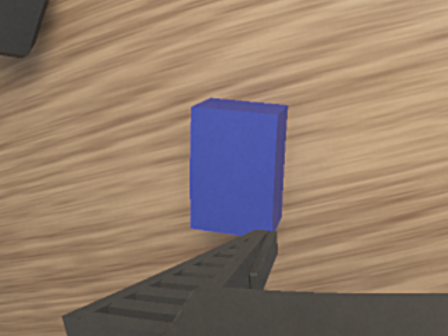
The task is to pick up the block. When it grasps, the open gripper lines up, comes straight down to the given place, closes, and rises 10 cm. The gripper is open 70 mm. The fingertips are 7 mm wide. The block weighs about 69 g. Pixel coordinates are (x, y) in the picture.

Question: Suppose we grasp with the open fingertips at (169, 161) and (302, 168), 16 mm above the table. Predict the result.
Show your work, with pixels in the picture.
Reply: Way in: clear.
The fingers overlap it by 15 mm from their tips.
Width at the pads: 41 mm
Once gripped, the pads press on it head-on.
Weight: about 69 g
Center of mass: (238, 166), 1 mm horizontally from the middle of where it's gripped
The pads can hold that.
Answer: It's held firmly, and lifts cleanly.
